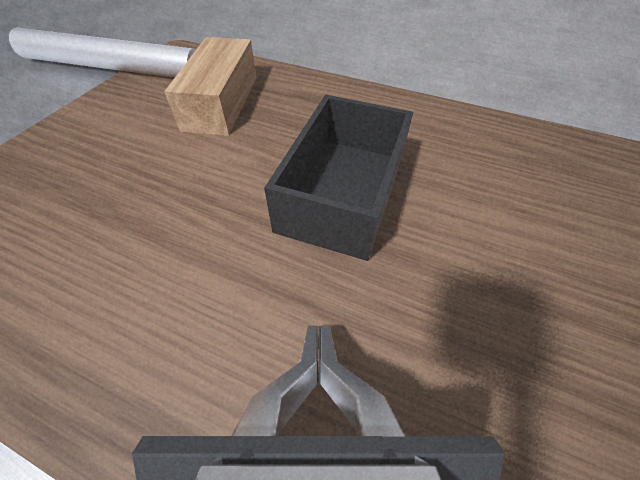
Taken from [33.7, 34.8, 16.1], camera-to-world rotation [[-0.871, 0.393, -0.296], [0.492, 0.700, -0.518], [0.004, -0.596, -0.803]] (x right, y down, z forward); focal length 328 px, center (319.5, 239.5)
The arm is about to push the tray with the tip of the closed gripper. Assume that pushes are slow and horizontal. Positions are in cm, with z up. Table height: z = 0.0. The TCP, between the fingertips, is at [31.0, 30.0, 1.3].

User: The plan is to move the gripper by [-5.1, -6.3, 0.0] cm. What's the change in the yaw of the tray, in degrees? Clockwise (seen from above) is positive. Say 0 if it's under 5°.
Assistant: 0

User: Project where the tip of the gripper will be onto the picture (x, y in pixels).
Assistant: [340, 208]

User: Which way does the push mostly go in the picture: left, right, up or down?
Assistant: up

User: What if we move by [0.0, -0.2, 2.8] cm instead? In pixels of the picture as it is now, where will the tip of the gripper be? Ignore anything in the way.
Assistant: [316, 306]

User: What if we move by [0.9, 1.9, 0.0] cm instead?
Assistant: [322, 384]

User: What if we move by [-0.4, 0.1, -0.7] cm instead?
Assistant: [325, 338]
